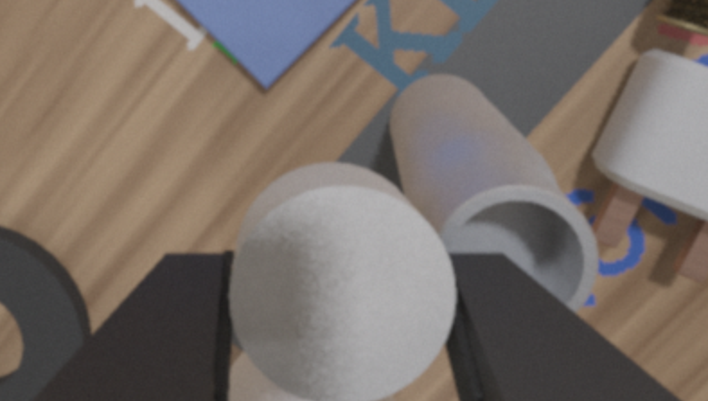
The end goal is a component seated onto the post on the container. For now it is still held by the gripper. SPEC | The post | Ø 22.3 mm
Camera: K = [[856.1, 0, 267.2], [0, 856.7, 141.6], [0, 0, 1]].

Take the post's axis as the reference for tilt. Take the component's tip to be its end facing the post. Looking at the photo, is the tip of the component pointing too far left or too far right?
It's pointing too far left.
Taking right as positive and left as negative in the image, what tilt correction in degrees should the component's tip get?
7°
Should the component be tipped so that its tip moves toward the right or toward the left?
Its tip should move toward the right.
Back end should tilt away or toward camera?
away
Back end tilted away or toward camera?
toward
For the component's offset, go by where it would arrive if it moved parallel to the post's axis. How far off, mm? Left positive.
24.2 mm
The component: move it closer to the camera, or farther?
Farther
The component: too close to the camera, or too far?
Too close
